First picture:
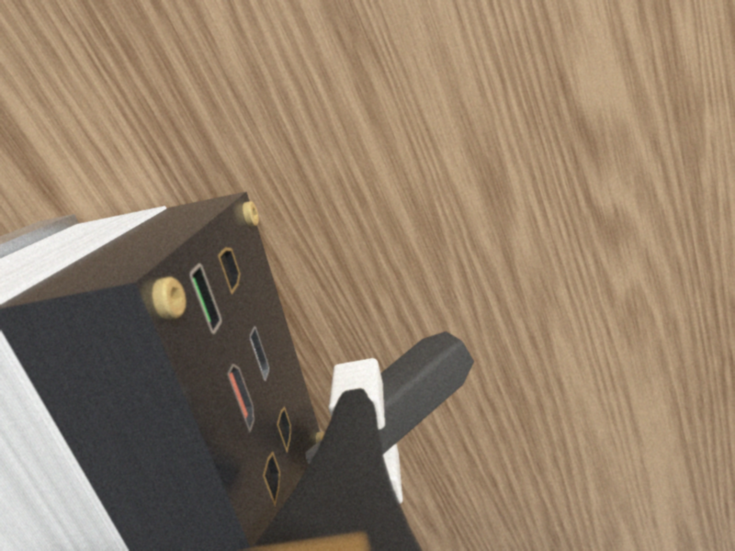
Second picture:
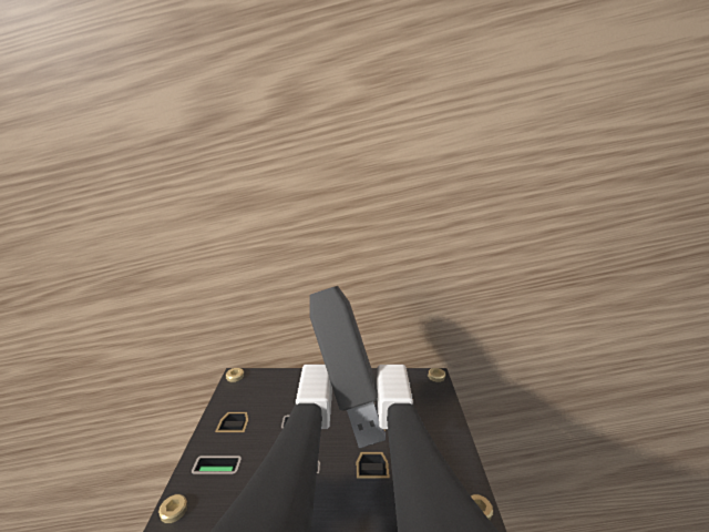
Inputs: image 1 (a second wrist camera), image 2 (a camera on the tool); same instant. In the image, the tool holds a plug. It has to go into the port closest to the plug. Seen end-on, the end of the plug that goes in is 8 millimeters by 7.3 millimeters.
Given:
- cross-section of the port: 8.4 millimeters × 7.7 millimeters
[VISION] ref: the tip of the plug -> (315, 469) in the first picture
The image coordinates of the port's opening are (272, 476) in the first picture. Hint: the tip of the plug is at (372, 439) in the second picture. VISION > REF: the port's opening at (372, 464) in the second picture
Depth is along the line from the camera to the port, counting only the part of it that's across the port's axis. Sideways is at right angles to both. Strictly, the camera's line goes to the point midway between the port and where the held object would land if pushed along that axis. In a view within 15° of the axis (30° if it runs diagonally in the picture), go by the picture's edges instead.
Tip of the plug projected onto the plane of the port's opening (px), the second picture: (372, 464)
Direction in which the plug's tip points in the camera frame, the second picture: [0.31, 0.95, -0.05]
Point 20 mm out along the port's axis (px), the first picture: (355, 463)
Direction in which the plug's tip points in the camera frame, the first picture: [-0.78, 0.60, -0.20]
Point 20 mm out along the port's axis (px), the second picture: (373, 414)

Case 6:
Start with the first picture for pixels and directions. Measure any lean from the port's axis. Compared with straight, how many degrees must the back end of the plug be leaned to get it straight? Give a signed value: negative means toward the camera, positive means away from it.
-5°

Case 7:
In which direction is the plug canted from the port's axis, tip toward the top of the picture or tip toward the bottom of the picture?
Down

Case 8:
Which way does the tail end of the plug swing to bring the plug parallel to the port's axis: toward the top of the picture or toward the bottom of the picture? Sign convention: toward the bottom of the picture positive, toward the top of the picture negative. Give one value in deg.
31

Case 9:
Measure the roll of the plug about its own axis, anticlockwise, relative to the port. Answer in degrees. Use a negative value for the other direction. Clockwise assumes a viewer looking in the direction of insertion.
0
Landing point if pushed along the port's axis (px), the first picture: (272, 475)

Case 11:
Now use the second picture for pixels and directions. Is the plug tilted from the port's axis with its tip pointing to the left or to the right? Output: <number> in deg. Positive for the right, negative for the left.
20

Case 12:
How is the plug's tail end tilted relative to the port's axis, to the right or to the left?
Left

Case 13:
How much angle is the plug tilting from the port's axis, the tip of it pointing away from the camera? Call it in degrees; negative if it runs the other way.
-24

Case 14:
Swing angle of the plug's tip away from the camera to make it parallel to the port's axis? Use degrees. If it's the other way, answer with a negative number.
24
